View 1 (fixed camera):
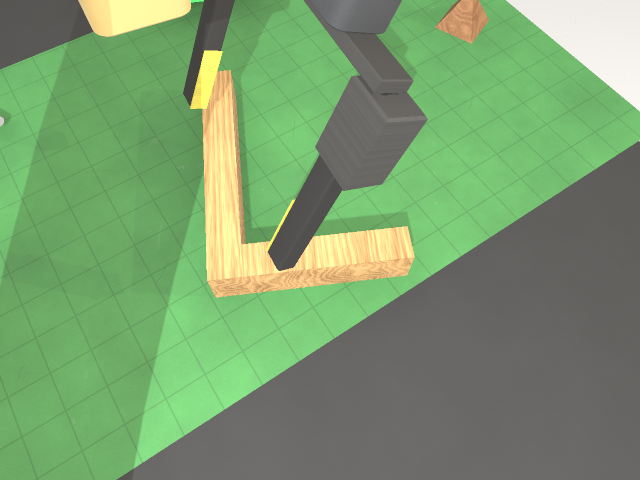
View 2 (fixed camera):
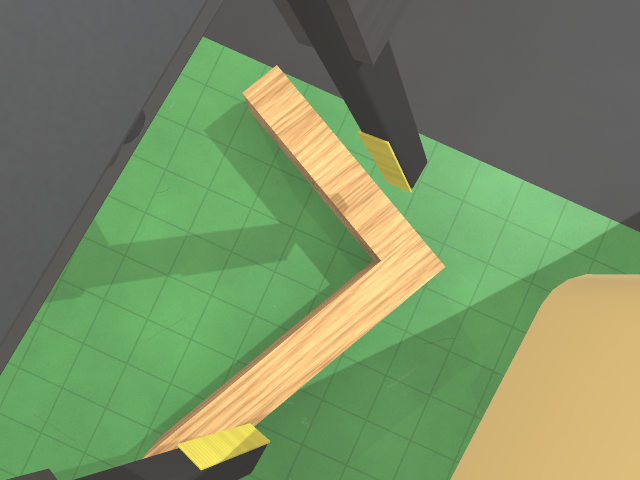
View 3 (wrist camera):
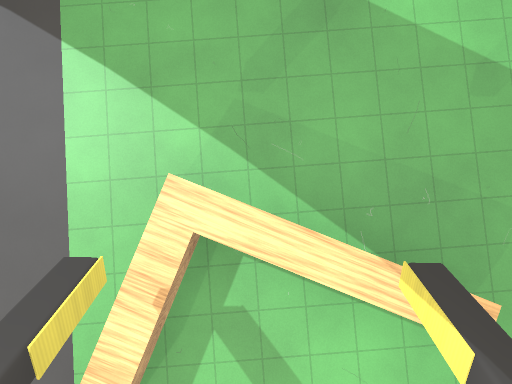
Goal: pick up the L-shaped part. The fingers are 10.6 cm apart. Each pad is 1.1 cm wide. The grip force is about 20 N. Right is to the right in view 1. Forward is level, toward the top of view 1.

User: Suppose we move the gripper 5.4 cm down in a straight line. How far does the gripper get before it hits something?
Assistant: About 2.8 cm
